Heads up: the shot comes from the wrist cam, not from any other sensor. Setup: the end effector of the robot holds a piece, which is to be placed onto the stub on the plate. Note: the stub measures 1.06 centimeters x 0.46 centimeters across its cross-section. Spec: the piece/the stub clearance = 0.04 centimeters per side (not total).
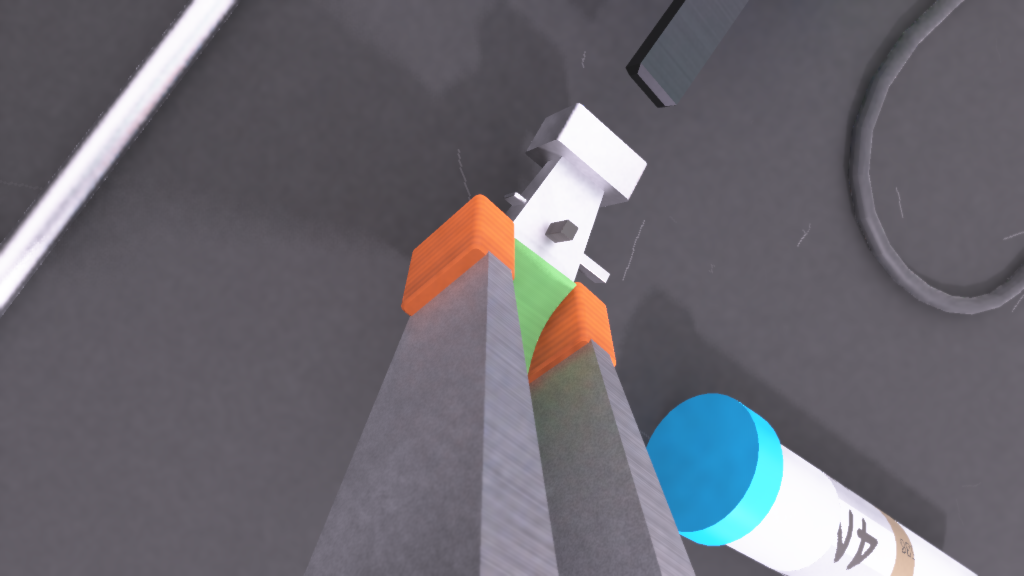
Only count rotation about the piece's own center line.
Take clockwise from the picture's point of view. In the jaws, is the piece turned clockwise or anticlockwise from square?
Anticlockwise
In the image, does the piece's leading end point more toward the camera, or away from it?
Away
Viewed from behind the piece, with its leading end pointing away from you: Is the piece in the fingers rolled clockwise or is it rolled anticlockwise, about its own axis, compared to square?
Anticlockwise
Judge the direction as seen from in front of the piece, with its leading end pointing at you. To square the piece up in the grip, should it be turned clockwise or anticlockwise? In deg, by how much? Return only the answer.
Anticlockwise, 4°
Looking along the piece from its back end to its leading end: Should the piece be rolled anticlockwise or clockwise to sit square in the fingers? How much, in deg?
Clockwise, 4°
